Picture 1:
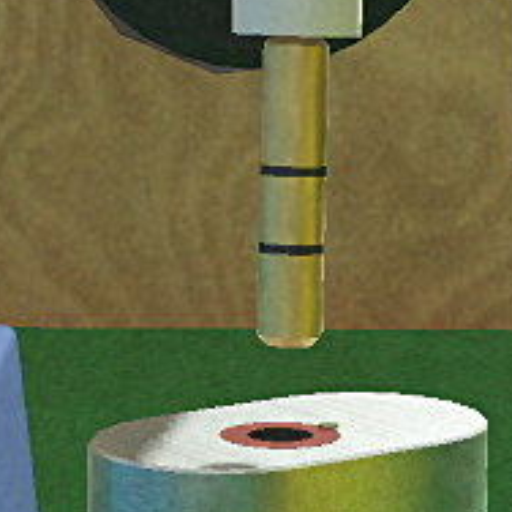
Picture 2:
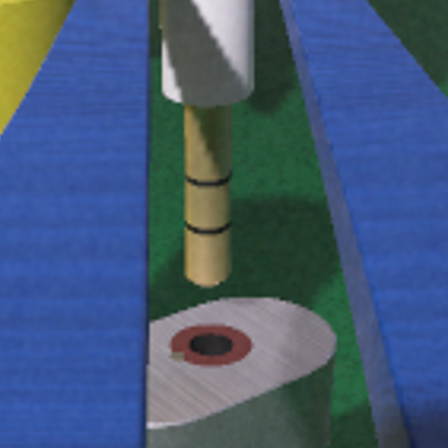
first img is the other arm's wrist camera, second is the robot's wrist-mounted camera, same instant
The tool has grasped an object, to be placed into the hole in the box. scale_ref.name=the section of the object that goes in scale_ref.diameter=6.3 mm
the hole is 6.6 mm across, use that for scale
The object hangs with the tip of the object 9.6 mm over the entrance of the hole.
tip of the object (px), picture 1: (289, 344)
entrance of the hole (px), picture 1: (280, 435)
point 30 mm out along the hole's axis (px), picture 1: (284, 132)
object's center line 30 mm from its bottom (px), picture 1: (296, 34)
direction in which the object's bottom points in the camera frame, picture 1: [-0.03, 0.99, 0.12]
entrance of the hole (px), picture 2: (211, 344)
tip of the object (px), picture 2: (207, 278)
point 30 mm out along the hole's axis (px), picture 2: (215, 154)
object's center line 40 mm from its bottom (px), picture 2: (207, 17)
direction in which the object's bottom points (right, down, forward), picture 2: [0.06, 0.94, 0.33]
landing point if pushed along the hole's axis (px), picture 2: (206, 336)
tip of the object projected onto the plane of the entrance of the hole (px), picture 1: (287, 441)
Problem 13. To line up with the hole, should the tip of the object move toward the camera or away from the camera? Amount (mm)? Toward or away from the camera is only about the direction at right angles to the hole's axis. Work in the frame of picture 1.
away, 2.5 mm
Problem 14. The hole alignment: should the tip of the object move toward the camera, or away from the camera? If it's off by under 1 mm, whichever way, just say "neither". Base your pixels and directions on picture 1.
away
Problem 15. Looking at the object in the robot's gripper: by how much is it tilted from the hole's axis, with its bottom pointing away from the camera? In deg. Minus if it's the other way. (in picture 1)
-4
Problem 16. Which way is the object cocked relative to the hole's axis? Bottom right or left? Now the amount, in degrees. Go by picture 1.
left, 1°
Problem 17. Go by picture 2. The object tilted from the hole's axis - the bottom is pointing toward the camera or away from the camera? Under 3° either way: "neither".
away
